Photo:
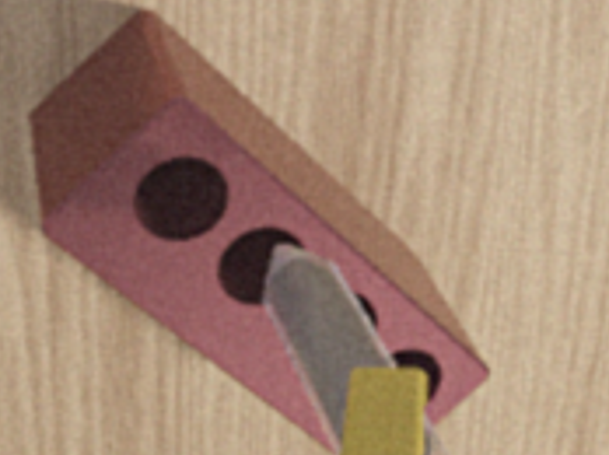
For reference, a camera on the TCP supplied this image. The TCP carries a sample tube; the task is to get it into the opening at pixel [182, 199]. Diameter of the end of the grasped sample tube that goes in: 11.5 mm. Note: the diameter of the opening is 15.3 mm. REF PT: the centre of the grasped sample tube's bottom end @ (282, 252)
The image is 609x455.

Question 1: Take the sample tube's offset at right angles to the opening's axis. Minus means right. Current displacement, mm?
-11.3 mm

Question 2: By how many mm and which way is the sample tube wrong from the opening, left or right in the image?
11.3 mm right

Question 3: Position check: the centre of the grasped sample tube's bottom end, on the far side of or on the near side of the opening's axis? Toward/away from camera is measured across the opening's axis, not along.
Far side

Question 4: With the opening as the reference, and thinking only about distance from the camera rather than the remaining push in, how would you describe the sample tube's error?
Further from the camera than the target

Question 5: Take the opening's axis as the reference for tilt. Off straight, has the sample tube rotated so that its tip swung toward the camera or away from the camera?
Toward the camera

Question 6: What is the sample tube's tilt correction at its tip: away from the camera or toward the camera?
The tip needs 3° away from the camera.

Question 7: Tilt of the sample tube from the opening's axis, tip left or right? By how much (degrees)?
Left, 3°

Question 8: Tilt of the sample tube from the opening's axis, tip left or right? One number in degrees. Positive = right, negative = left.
-3

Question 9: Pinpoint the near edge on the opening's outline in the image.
(166, 160)

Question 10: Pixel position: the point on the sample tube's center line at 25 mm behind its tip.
(336, 351)

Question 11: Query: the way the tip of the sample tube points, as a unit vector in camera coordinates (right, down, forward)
[-0.36, -0.42, 0.84]

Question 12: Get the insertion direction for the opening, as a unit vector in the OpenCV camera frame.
[-0.30, -0.40, 0.87]

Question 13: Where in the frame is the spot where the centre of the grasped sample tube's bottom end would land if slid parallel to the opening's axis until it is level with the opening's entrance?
(257, 196)

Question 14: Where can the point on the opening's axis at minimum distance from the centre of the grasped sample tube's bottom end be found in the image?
(201, 257)

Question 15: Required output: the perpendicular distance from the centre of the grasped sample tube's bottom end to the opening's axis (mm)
12.2 mm
